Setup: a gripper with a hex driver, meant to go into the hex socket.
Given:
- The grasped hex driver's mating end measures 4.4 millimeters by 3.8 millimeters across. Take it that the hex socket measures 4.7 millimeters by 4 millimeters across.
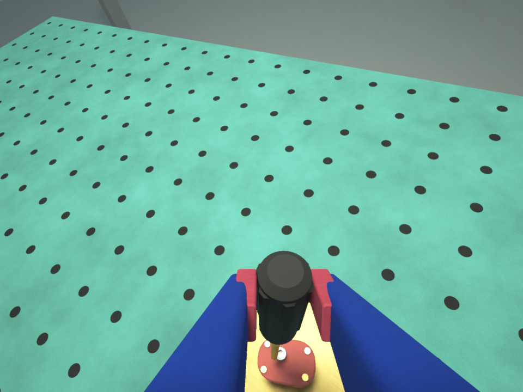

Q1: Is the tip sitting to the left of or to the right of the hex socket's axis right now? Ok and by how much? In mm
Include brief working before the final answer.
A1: Tip at [274, 356], hex socket at [280, 353]
Gap along the axis ≈ 7.1 mm
Pushed straight in, it lands at [275, 358]
Its miss has a component of 5.0 px left
Scale that way ≈ 1.58 px/mm
Offset = 5.0 / 1.58 = 3.2 mm
So: left, 3.2 mm
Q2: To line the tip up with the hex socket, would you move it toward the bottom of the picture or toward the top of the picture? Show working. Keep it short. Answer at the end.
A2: Tip at [274, 356], hex socket at [280, 353]
Gap along the axis ≈ 7.1 mm
Pushed straight in, it lands at [275, 358]
Its miss has a component of 4.4 px toward the bottom of the picture
Scale that way ≈ 1.79 px/mm
Offset = 4.4 / 1.79 = 2.5 mm
So: up
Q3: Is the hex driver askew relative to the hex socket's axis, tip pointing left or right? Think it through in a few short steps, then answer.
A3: Tip at [274, 356]
50 mm back along its center line: [277, 331]
If it were straight, that would be at [260, 342]
The difference has a component of 16.5 px right
At about 2.08 px/mm, that's 16.5 / 2.08 = 7.9 mm
Its back end leans asin(7.9 / 50) = 9° that way, so its tip points left
So: left
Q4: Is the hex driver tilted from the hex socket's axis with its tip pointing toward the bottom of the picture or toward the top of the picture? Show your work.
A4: Tip at [274, 356]
50 mm back along its center line: [277, 331]
If it were straight, that would be at [260, 342]
The difference has a component of 11.2 px toward the top of the picture
At about 2.29 px/mm, that's 11.2 / 2.29 = 4.9 mm
Its back end leans asin(4.9 / 50) = 6° that way, so its tip points toward the bottom of the picture
So: down
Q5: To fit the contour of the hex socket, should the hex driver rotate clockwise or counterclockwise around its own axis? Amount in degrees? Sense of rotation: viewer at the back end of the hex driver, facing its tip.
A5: Hard to tell from this view: probably between 18° clockwise and 16° counterclockwise. A closer look or another angle would help.
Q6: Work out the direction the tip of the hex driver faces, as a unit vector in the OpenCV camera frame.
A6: [0.00, 0.65, 0.76]
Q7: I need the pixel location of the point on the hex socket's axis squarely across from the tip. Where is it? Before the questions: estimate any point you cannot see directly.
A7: [279, 351]
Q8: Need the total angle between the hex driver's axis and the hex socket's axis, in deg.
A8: 11°
